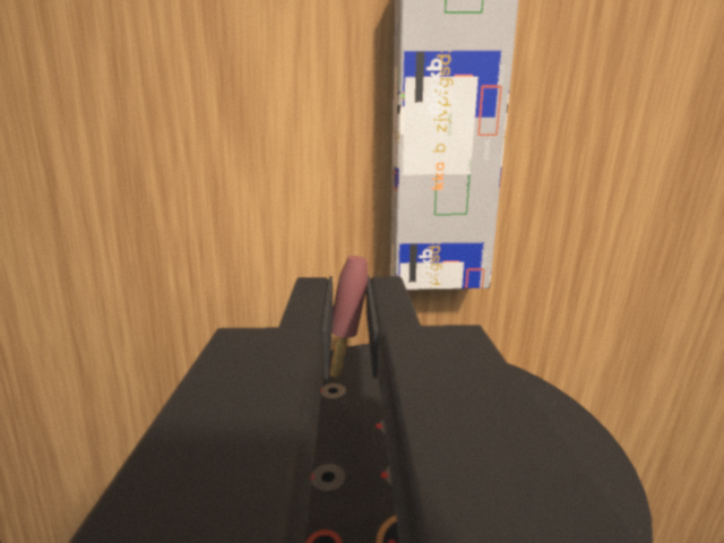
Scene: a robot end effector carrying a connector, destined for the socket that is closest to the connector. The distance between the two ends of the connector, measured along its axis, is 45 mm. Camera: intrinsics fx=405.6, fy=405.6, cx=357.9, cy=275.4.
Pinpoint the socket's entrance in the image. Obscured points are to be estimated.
(333, 390)

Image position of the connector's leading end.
(334, 375)

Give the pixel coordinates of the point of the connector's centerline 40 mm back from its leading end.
(355, 271)

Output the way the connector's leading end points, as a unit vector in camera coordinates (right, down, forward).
[-0.18, 0.93, 0.31]

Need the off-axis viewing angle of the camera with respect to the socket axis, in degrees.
56°

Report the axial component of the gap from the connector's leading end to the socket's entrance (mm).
10.5 mm

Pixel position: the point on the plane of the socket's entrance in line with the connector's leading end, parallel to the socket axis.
(335, 400)

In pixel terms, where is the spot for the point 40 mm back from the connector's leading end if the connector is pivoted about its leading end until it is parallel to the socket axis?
(332, 269)

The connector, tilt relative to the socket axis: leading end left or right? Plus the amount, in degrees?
left, 11°

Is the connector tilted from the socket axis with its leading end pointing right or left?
left

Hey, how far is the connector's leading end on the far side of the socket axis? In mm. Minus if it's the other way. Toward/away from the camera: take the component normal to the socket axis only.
-6.2

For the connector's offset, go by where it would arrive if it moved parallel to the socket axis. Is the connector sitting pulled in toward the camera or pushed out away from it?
Pulled in toward the camera, 6.2 mm.

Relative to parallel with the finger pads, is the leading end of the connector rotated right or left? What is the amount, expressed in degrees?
left, 11°

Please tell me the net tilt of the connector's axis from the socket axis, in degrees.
11°
